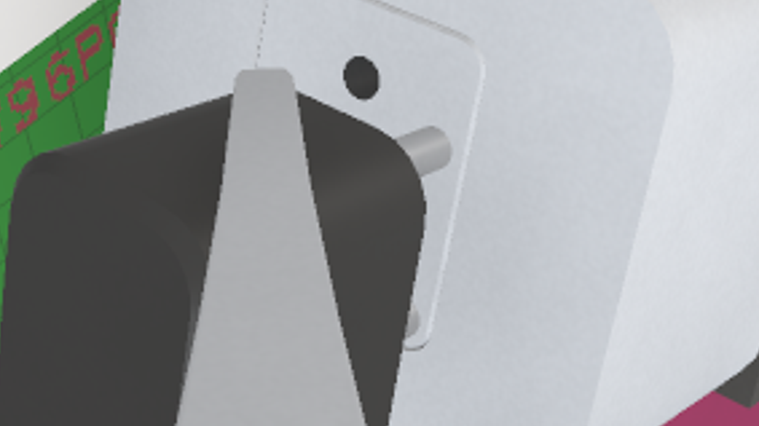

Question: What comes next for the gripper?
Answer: Tilt the held charger's rear end 2 deg toward the viewer, pivoting on its tip. Shift the held charger 9.9 mm toward the top of the picture and 13.1 mm away from the viewer. Then slide it straight in.
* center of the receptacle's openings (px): (346, 158)
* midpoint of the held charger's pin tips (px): (420, 232)
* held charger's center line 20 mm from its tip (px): (290, 290)
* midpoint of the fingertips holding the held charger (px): (267, 282)
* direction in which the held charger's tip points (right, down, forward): [0.67, -0.21, 0.71]
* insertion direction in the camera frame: [0.64, -0.19, 0.74]
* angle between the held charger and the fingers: 44 deg
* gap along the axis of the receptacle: 9.2 mm
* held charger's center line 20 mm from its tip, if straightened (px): (295, 285)
